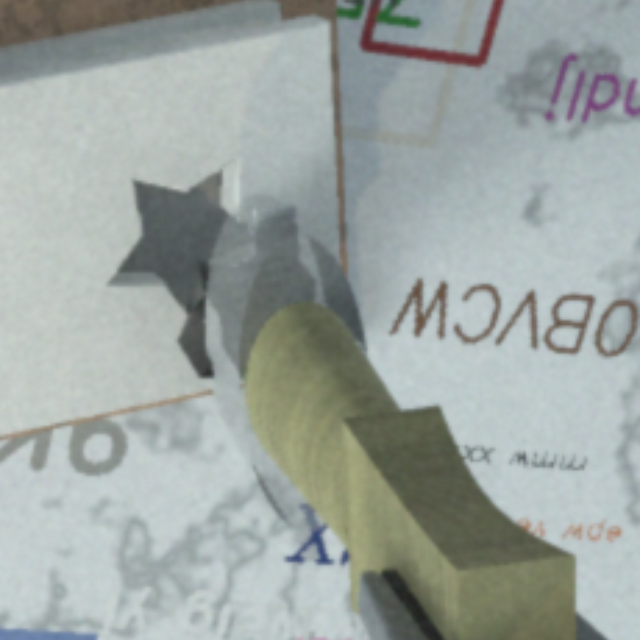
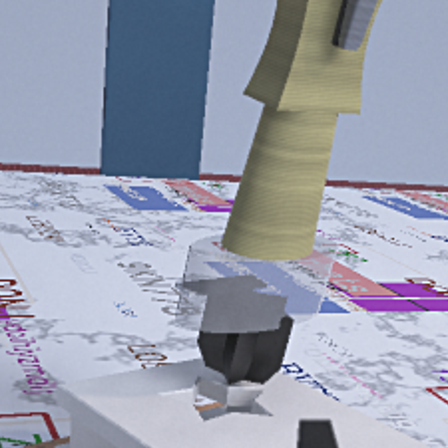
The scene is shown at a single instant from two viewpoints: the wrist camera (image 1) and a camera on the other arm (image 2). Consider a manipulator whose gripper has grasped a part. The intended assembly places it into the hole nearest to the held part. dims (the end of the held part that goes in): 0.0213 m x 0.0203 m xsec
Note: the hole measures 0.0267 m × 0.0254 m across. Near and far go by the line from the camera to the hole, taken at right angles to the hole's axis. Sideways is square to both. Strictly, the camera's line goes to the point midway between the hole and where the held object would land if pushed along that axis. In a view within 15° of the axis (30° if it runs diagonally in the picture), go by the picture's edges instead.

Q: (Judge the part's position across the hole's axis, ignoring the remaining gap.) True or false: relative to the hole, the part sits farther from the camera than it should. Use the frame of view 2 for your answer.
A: True
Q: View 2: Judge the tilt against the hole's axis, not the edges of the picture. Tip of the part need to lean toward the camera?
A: Yes
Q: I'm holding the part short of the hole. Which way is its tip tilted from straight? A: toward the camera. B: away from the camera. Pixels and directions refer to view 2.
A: B
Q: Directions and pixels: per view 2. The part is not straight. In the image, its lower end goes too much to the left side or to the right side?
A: left
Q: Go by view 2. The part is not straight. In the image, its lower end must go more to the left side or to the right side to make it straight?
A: right
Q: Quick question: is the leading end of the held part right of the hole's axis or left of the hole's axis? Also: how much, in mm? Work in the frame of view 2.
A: 3.3 mm right
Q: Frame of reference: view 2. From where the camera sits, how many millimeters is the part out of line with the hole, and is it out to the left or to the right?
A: 3.3 mm, to the right
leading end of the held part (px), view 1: [235, 294]
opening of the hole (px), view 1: [191, 239]
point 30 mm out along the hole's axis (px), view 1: [283, 308]
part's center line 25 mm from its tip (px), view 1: [285, 361]
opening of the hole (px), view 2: [220, 398]
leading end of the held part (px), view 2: [236, 371]
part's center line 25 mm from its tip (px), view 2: [259, 279]
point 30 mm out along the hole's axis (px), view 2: [233, 276]
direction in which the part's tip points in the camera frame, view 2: [-0.22, 0.87, 0.45]
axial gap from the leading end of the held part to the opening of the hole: 3.6 mm
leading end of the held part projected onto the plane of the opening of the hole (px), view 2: [235, 384]
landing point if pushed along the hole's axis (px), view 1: [225, 286]
